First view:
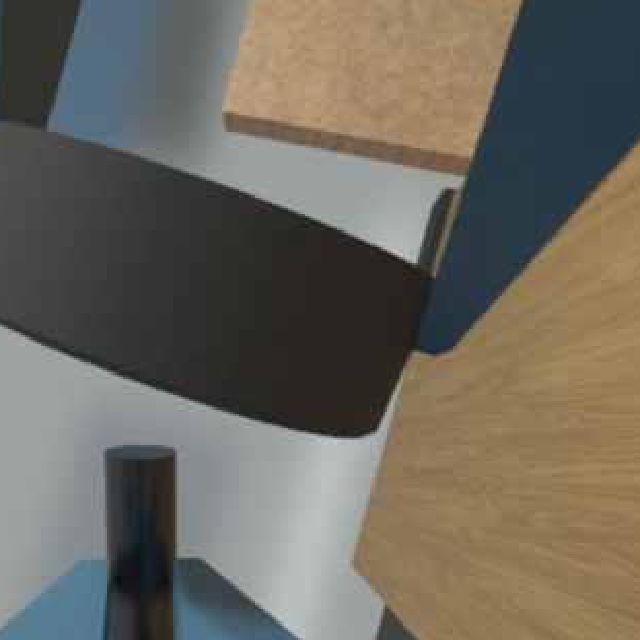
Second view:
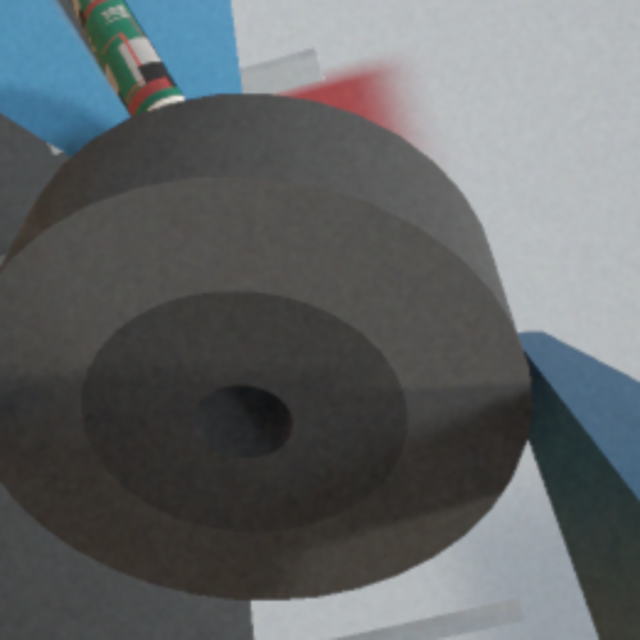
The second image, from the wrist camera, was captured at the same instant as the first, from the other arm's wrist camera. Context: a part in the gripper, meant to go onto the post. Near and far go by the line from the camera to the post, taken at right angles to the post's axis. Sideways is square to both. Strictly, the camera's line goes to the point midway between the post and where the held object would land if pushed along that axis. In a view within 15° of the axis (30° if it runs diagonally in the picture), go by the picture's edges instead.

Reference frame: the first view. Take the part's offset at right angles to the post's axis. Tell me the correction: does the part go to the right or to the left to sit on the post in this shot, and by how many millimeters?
To the left, 1.9 millimeters
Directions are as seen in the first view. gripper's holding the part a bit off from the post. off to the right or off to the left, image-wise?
to the right
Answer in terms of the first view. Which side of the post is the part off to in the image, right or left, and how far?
Right, 1.9 mm
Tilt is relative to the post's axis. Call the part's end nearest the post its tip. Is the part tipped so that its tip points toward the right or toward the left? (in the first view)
Its tip points toward the left.
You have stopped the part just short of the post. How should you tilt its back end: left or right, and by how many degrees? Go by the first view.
Left, 20°
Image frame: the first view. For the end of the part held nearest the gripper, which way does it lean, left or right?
right
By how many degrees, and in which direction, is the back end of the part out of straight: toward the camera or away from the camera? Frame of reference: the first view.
3°, toward the camera
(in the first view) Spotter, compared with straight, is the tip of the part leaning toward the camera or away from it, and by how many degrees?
Away from the camera, 3°
